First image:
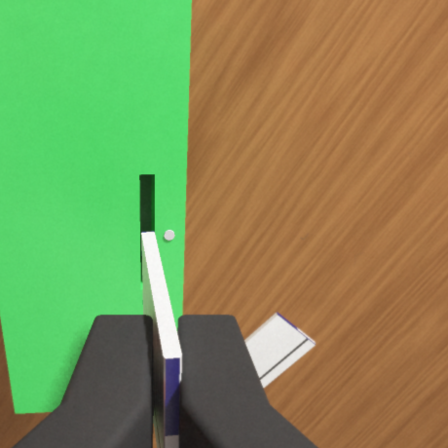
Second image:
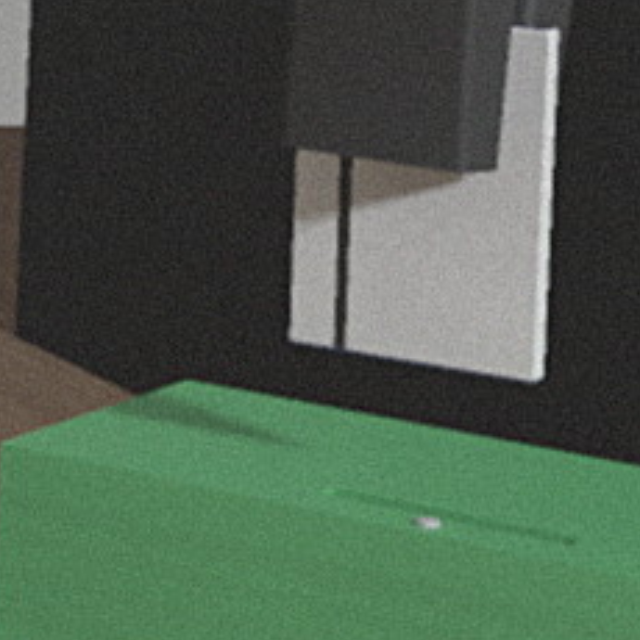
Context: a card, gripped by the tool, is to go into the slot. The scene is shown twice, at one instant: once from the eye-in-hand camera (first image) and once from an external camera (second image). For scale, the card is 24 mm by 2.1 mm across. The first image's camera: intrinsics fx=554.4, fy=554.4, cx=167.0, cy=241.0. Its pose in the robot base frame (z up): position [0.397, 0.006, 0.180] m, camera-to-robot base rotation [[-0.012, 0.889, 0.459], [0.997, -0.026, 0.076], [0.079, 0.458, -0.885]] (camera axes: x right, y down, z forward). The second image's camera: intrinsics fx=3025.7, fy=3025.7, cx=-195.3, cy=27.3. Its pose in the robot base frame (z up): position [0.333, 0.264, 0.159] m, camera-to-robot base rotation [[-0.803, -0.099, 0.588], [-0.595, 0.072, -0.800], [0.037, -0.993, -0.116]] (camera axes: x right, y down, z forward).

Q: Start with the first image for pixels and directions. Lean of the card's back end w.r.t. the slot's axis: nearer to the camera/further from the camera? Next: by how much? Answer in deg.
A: 0°

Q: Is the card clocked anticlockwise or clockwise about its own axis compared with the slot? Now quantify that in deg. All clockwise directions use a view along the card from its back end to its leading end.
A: 0°

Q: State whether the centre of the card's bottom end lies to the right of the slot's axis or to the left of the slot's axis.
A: left

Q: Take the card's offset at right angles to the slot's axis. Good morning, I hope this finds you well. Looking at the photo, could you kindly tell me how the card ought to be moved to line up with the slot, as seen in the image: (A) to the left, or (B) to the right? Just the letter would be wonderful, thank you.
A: B

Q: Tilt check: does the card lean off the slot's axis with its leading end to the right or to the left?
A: left

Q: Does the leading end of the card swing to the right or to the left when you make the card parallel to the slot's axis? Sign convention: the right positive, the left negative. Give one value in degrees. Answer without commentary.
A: 2

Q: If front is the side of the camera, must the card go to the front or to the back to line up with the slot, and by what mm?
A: To the front, 4.4 mm.
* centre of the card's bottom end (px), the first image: [148, 292]
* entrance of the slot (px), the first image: [147, 235]
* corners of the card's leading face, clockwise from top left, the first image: [141, 231], [154, 230], [155, 347], [143, 348]
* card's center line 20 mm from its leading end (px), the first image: [161, 368]
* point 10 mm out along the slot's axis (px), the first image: [150, 260]
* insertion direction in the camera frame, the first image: [-0.08, -0.46, 0.89]
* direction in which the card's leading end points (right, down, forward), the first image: [-0.12, -0.46, 0.88]
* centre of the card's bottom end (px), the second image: [413, 361]
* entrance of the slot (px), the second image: [447, 515]
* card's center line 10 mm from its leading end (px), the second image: [417, 255]
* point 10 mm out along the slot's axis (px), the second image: [454, 408]
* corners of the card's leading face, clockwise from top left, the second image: [290, 344], [301, 339], [541, 380], [532, 385]
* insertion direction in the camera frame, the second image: [-0.04, 0.99, 0.12]
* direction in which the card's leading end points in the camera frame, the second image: [-0.01, 0.99, 0.15]
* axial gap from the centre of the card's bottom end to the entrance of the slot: 13.5 mm
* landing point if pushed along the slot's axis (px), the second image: [404, 504]
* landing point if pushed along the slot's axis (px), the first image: [145, 255]
